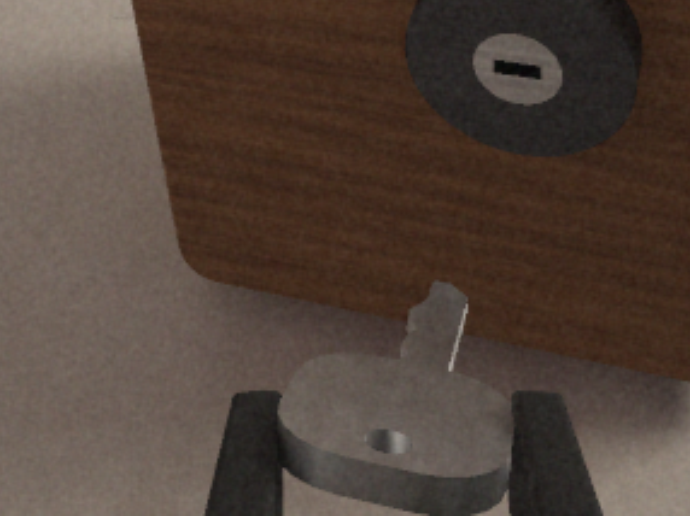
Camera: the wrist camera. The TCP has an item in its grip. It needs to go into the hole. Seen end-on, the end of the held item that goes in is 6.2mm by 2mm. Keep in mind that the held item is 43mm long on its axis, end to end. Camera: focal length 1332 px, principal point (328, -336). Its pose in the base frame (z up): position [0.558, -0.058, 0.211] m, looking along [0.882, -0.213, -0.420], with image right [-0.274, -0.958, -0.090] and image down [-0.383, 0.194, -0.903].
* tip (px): (441, 291)
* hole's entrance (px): (517, 69)
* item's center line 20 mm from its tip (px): (417, 364)
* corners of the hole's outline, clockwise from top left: (493, 59), (541, 66), (541, 79), (493, 72)
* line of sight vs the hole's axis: 43 degrees
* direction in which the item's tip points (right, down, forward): [0.20, 0.11, 0.97]
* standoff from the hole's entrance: 38.7 mm
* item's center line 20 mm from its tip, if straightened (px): (395, 459)
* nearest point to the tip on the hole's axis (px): (454, 306)
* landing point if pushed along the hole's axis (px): (506, 56)
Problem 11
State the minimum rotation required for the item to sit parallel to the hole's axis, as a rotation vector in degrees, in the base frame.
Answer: [-18, -26, -7]
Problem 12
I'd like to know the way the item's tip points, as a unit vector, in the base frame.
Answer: [0.76, -0.38, -0.52]
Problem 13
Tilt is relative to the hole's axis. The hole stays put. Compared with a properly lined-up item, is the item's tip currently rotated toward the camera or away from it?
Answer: The tip is rotated 32° away from the camera.
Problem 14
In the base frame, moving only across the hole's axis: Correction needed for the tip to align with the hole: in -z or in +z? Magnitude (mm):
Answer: -z, 2.0 mm
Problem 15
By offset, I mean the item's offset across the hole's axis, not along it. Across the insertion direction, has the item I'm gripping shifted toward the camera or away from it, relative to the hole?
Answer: It has shifted toward the camera.
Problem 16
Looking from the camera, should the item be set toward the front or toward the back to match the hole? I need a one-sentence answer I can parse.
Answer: It should be set toward the back.
